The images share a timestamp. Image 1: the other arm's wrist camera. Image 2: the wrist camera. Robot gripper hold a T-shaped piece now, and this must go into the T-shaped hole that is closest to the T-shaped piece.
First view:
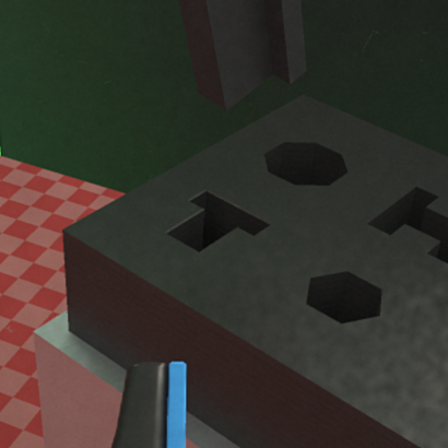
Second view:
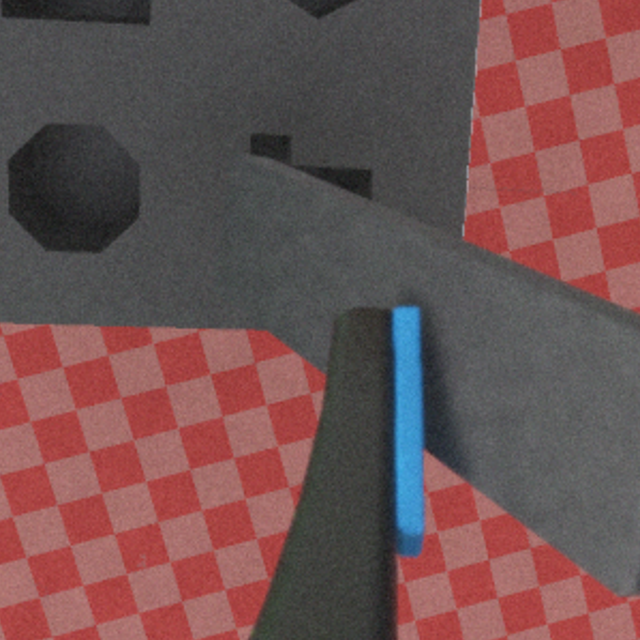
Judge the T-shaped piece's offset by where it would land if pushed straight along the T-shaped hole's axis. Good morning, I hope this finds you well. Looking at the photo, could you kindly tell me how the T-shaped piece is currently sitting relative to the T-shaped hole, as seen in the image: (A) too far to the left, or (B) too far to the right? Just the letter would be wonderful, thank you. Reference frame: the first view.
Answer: B
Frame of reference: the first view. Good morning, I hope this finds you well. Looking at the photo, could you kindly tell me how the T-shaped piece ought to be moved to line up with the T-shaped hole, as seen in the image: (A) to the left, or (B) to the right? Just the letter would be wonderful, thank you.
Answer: A
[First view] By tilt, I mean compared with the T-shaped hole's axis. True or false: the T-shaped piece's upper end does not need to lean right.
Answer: false
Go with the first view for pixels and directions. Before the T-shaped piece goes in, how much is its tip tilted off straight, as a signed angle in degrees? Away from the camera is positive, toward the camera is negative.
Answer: +15°
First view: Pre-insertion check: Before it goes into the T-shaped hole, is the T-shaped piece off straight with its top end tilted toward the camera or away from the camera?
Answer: Its top end is tilted 15° toward the camera.
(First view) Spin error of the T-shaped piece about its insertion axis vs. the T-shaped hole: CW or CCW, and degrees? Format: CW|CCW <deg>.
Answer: CW 7
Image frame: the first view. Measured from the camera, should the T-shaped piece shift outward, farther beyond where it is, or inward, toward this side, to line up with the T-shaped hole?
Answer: Inward
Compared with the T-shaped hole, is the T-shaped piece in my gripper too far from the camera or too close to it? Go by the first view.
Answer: It's too far from the camera.
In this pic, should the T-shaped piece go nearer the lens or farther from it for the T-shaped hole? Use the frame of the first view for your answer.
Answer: Nearer
